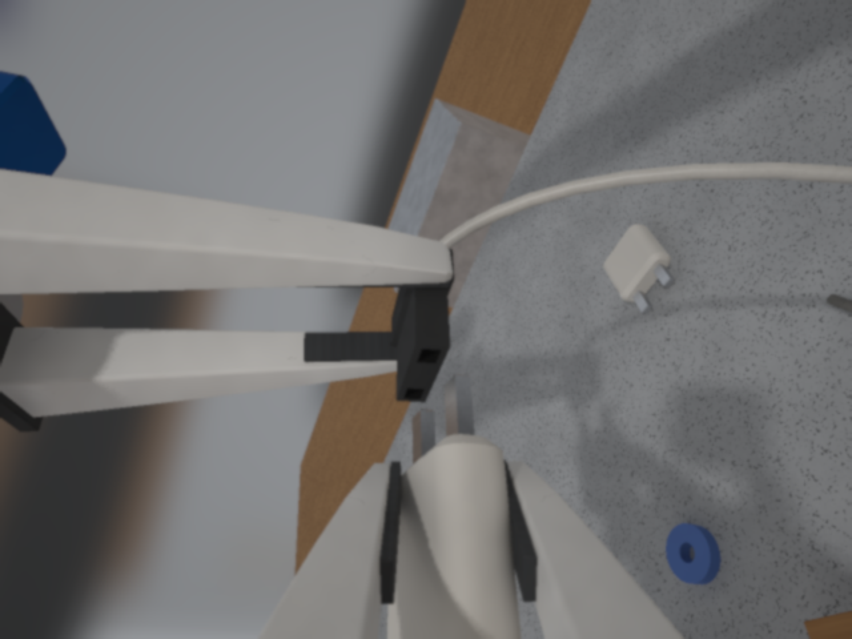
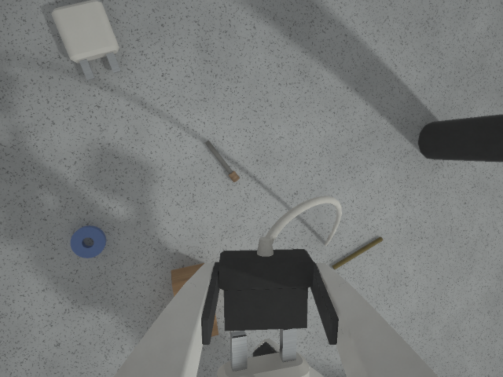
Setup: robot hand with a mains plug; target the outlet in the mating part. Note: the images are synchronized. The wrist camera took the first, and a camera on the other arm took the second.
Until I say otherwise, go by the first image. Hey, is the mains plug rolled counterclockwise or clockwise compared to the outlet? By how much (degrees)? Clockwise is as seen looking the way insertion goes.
Clockwise, 11.1°
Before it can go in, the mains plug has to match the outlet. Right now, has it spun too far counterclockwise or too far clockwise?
clockwise
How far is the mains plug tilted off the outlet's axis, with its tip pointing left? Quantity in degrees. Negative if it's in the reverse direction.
0.0
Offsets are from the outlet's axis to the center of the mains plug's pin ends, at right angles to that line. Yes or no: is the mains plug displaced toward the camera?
No
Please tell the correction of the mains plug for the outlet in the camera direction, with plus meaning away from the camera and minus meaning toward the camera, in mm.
-1 mm
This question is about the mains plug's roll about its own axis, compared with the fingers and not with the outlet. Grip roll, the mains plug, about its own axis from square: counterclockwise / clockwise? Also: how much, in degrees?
Clockwise, 21.9°
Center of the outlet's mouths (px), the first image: [420, 376]
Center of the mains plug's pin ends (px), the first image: [439, 397]
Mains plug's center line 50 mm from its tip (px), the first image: [447, 622]
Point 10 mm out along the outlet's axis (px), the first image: [421, 412]
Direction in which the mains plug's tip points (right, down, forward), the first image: [-0.02, -0.85, 0.53]
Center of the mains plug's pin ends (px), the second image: [263, 329]
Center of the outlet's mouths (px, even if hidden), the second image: [265, 323]
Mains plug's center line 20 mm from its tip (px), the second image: [263, 371]
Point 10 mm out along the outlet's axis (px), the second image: [264, 345]
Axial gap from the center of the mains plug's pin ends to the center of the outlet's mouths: 6 mm
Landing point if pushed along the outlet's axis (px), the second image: [263, 317]
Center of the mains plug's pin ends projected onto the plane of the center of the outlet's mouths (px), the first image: [438, 377]
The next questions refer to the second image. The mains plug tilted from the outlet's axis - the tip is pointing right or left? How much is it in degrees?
0.0°
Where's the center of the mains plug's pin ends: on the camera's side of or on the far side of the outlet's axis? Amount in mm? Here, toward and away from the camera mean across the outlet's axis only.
Far side, 5 mm
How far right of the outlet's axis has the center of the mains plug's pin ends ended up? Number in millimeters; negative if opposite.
0
